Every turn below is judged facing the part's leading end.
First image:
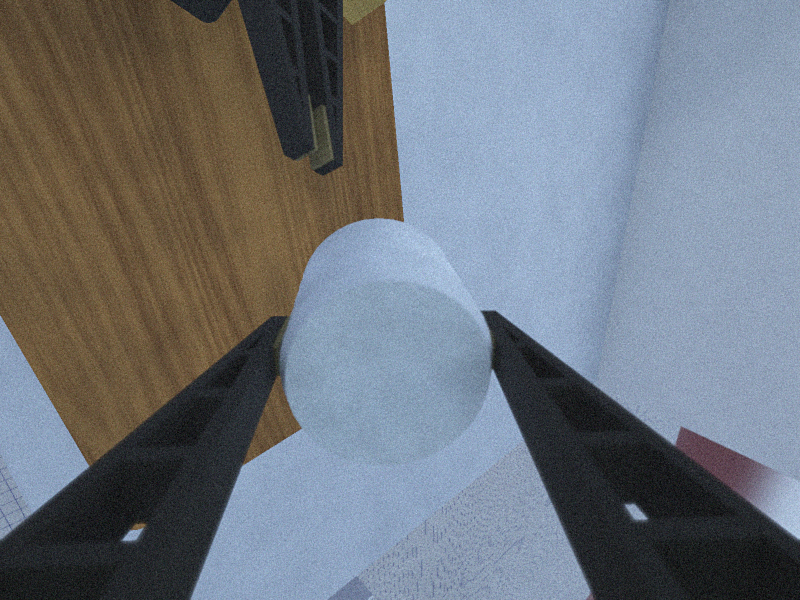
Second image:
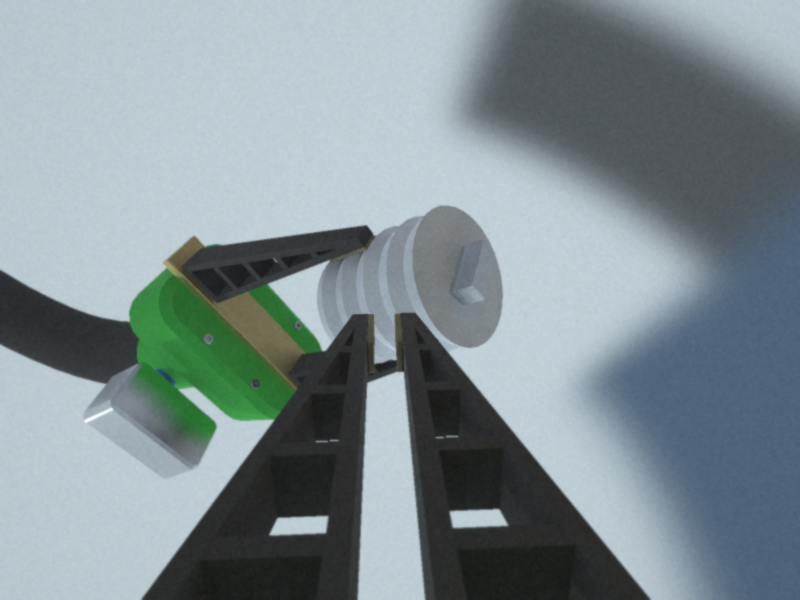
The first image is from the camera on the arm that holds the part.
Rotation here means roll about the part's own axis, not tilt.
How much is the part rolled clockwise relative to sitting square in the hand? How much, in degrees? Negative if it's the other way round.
-11
